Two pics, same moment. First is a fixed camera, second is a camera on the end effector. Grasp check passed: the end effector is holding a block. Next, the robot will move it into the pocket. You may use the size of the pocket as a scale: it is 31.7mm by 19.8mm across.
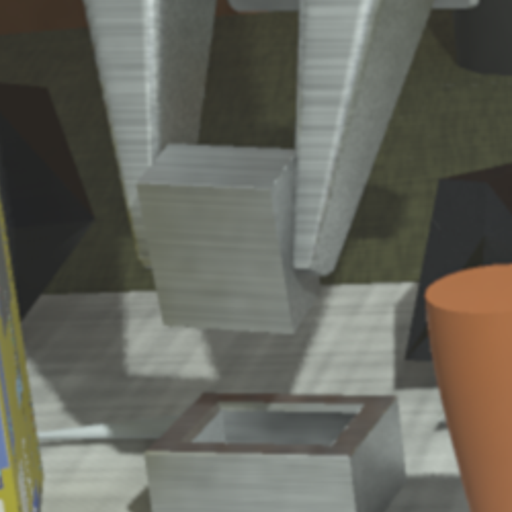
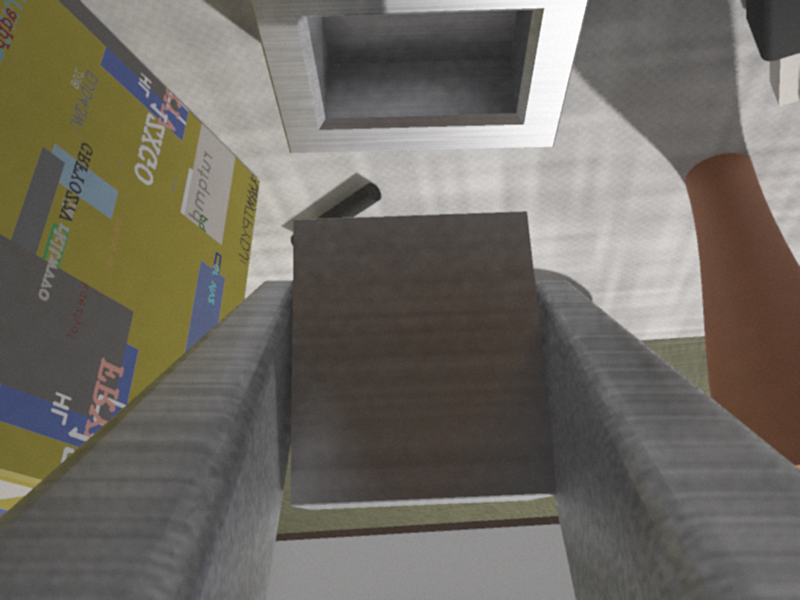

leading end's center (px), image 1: (242, 309)
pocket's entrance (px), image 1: (273, 423)
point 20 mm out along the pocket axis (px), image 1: (262, 336)
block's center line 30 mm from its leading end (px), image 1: (221, 184)
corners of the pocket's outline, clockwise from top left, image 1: (220, 404), (356, 406), (327, 442), (187, 439)
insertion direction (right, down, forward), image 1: [0.07, 0.95, 0.31]
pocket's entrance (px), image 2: (420, 75)
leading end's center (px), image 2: (409, 242)
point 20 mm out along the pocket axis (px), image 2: (422, 177)
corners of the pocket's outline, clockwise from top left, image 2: (306, 23), (533, 16), (517, 119), (325, 124)
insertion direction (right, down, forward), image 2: [0.00, -0.87, 0.49]
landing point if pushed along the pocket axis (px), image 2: (408, 95)
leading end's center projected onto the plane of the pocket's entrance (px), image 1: (258, 430)
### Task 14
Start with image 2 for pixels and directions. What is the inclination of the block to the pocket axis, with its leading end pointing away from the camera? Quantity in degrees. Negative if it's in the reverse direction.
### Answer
-11
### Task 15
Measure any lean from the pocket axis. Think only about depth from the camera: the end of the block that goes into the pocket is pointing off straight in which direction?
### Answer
Toward the camera
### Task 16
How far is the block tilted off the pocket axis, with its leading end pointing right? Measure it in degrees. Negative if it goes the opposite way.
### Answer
-2
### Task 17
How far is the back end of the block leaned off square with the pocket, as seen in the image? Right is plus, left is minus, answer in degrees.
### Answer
2°
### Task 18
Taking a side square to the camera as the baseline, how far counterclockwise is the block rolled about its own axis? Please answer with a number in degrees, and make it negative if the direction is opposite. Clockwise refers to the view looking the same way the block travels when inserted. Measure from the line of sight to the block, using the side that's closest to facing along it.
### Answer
-2
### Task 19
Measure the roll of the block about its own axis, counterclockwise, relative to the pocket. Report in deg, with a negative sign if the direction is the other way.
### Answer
-2
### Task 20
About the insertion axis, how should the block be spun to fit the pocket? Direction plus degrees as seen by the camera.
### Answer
CCW 2°
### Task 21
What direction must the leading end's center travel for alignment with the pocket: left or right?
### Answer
right
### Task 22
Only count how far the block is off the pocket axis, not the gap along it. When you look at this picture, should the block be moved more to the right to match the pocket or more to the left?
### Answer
right
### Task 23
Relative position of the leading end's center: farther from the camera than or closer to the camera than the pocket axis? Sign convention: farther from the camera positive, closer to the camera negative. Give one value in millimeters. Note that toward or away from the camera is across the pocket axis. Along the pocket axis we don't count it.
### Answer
4.1
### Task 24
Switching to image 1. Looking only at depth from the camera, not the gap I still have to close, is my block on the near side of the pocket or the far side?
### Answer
It's on the near side.
